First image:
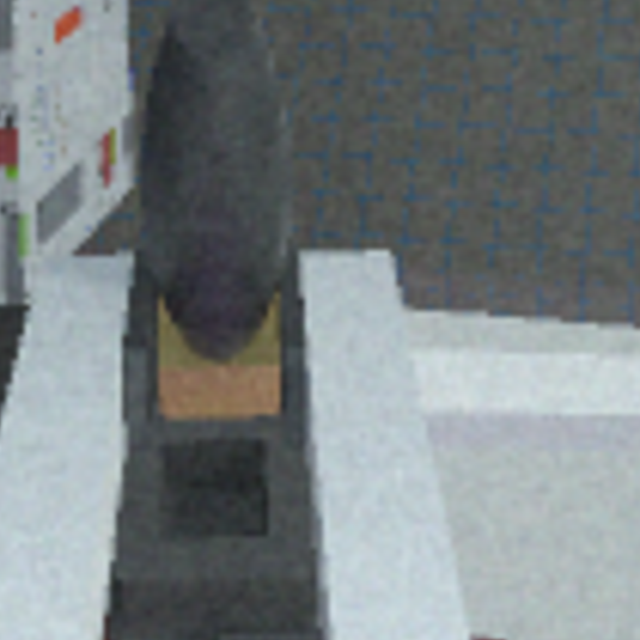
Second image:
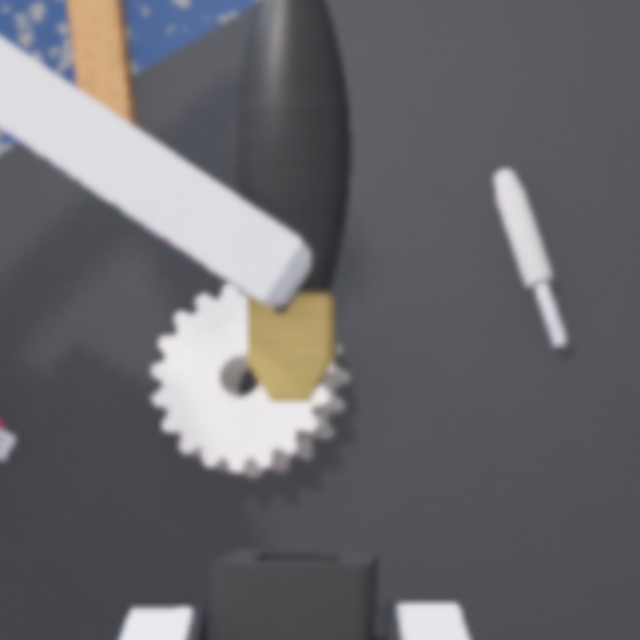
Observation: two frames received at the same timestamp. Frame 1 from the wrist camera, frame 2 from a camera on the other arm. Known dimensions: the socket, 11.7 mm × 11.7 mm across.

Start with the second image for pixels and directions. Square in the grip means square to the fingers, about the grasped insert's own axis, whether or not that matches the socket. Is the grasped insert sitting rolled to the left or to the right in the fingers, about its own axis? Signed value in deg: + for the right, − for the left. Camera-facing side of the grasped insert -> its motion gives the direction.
+2
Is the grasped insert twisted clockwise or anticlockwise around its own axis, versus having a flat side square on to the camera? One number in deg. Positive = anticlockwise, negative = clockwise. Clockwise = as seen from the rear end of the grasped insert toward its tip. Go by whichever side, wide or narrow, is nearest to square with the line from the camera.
-5
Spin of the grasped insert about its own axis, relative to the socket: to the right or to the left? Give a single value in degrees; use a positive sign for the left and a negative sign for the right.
-2
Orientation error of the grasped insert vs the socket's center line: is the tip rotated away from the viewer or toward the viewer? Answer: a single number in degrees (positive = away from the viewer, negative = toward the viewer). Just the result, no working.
+1
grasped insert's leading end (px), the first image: (218,395)
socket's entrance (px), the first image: (212,488)
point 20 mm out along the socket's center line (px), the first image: (208,394)
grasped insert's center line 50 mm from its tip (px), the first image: (214,72)
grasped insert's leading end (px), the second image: (290,403)
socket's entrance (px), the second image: (298,557)
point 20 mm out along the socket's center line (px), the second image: (299,416)
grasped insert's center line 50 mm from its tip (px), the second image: (292,38)
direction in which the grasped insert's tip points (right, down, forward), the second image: [-0.01, 1.00, 0.08]
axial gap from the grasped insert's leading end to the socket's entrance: 21.8 mm
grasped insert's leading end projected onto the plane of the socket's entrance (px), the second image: (289,558)
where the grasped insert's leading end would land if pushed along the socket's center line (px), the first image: (222,498)
